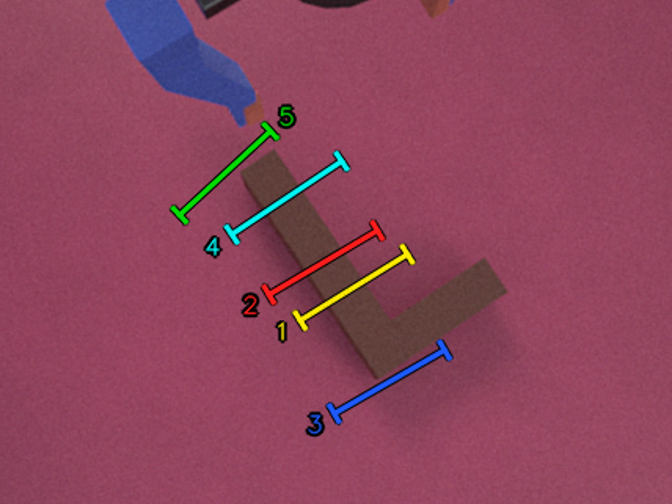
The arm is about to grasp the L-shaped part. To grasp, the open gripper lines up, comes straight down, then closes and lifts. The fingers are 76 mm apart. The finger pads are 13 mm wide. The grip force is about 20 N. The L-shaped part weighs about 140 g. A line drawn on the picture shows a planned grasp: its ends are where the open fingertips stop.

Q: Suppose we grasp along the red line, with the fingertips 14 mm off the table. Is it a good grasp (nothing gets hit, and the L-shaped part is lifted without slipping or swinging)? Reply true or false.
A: true
